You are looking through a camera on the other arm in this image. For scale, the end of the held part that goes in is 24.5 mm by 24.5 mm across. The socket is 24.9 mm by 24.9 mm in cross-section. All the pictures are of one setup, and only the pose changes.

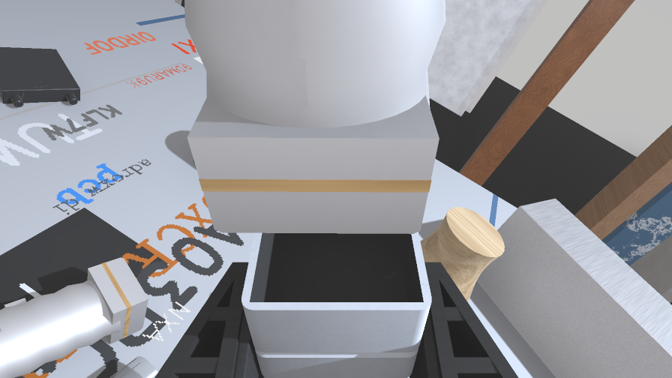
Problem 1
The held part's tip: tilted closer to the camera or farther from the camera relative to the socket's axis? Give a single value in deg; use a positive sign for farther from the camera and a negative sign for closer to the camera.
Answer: 0
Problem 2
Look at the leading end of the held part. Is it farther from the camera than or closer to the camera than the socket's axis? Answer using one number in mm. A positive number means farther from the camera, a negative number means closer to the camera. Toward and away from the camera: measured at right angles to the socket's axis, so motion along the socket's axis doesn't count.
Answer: 0
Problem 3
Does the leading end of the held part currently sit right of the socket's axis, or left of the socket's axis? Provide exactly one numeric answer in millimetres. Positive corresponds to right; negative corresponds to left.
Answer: -2
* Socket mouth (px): (336, 237)

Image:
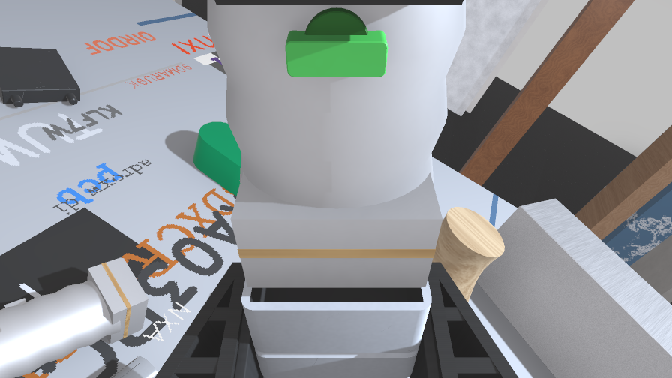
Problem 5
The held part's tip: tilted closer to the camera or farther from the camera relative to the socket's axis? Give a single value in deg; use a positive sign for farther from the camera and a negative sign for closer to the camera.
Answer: 0
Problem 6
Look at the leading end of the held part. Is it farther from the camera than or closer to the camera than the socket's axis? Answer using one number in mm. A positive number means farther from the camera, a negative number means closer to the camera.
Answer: 0
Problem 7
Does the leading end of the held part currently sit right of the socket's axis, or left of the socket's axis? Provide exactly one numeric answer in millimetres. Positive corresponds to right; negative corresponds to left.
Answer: 0
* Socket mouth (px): (336, 237)

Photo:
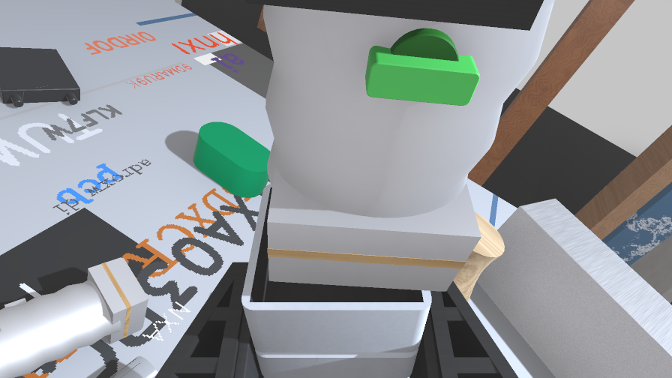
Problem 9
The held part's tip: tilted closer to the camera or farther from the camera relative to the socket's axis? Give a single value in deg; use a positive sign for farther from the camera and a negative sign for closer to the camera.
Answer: +6
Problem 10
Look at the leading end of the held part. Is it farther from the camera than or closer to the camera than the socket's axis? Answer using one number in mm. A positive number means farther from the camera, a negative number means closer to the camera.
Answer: 0
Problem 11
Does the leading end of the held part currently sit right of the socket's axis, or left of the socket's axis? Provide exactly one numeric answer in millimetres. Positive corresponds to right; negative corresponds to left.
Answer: +3
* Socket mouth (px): (336, 237)

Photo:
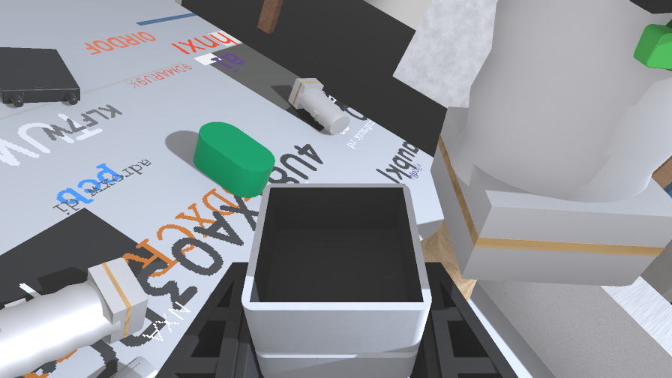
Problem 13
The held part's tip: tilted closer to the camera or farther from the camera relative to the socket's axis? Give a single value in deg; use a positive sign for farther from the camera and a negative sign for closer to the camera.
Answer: -3
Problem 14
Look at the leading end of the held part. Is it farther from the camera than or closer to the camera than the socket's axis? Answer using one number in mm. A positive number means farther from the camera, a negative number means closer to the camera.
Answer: +10
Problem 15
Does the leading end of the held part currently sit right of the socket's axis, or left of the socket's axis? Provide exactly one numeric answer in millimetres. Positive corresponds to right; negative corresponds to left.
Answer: +28
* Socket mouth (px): (336, 237)

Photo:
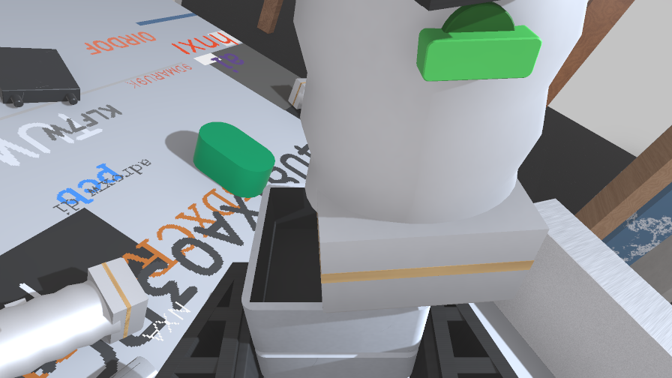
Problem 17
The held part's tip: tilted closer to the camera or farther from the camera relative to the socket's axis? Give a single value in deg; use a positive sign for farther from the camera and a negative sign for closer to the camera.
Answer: 0
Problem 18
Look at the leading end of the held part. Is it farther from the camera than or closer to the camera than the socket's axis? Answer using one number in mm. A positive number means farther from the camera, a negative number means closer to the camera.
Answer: -3
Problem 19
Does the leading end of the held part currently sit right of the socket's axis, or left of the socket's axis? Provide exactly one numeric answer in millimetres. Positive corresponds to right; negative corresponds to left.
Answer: +10
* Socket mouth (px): (336, 237)

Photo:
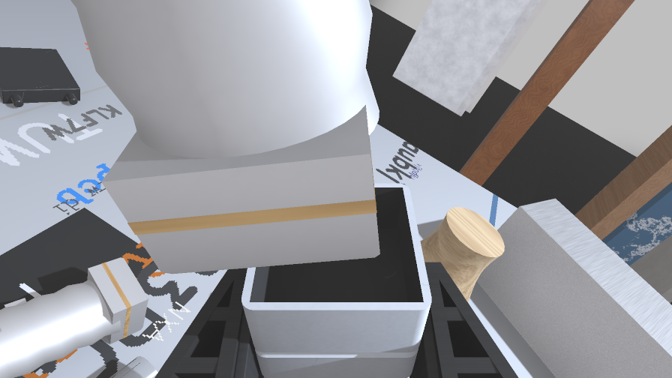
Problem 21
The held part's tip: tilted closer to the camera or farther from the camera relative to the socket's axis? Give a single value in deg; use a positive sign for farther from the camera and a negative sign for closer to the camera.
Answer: -2
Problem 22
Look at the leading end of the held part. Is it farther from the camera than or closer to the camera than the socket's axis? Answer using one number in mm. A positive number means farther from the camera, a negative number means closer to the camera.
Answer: -4
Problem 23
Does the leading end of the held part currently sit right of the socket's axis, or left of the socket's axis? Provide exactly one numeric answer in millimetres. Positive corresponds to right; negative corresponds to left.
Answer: -8
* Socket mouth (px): (336, 237)

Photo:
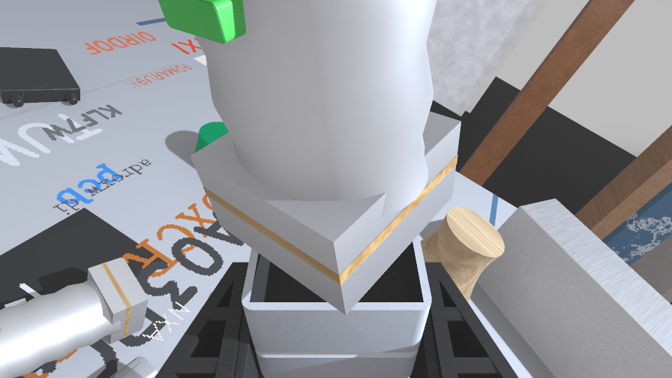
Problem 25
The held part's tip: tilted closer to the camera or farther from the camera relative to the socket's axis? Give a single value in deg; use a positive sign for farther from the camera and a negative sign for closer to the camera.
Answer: +1
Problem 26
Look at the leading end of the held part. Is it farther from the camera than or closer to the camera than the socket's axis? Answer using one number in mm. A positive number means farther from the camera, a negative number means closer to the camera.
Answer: -2
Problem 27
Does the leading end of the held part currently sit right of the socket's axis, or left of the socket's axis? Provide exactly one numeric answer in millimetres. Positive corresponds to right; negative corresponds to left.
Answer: 0
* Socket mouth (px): (336, 237)

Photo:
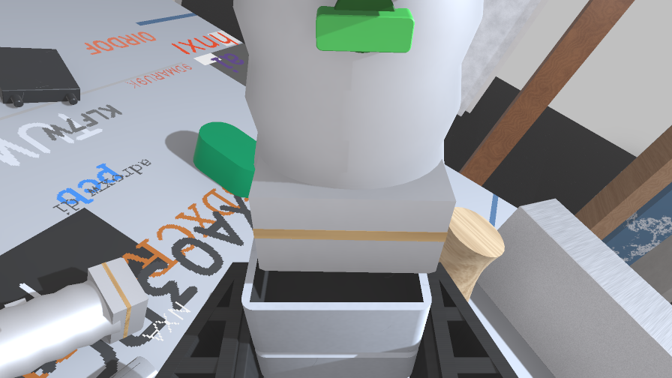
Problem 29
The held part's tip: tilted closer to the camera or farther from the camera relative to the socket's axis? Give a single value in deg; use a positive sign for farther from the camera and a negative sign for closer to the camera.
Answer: -1
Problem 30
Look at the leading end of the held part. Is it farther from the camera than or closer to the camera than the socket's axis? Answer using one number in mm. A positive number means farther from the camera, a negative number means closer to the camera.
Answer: +2
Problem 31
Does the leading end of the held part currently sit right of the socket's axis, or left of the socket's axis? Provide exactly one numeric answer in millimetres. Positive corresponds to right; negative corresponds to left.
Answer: +1
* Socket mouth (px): (336, 237)
